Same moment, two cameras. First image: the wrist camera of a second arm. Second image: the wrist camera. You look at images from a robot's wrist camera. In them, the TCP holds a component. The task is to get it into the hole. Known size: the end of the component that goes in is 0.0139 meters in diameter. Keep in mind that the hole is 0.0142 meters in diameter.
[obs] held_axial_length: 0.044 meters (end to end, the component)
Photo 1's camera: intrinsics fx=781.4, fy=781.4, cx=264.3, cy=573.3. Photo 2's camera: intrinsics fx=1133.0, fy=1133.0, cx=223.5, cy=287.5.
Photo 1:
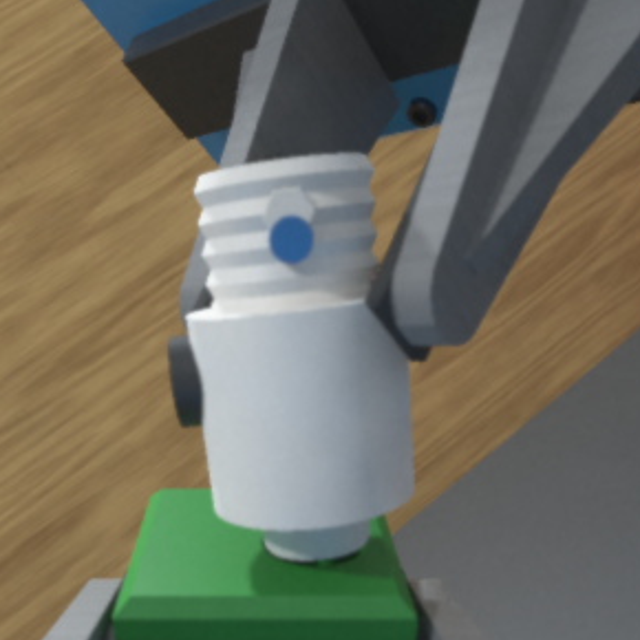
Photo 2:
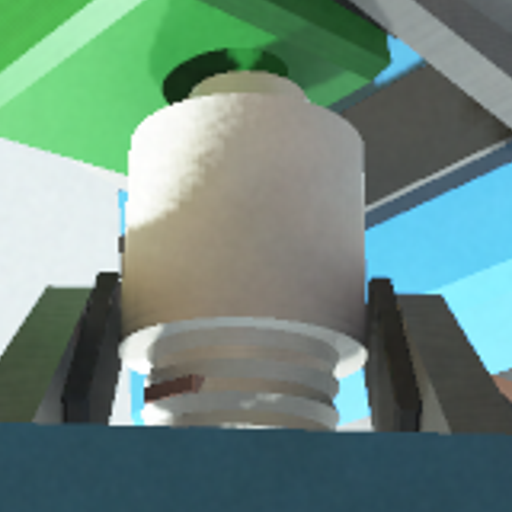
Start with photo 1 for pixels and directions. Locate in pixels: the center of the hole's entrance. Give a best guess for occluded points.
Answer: (313, 541)
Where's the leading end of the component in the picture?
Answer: (317, 540)
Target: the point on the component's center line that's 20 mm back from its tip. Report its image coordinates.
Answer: (302, 388)
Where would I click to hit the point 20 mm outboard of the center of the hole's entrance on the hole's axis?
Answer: (318, 397)
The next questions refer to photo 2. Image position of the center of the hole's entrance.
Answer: (225, 83)
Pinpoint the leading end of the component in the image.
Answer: (247, 102)
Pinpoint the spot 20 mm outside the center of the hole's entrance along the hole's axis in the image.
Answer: (251, 248)
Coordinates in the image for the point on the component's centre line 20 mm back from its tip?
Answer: (244, 267)
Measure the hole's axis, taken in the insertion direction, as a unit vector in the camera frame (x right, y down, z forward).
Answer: [-0.14, -0.93, 0.34]
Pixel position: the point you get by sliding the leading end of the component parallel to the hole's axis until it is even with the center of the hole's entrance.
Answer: (245, 89)
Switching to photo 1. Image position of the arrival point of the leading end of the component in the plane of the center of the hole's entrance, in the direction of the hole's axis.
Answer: (317, 551)
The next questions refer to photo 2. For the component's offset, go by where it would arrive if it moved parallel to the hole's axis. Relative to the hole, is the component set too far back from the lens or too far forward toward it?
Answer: Too far back from the lens, 2.1 mm.
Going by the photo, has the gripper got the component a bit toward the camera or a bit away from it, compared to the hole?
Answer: A bit away from the camera, 2.1 mm.
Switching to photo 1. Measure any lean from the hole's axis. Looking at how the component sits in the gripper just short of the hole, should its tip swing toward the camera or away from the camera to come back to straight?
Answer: Its tip should swing 6.2° away from the camera.
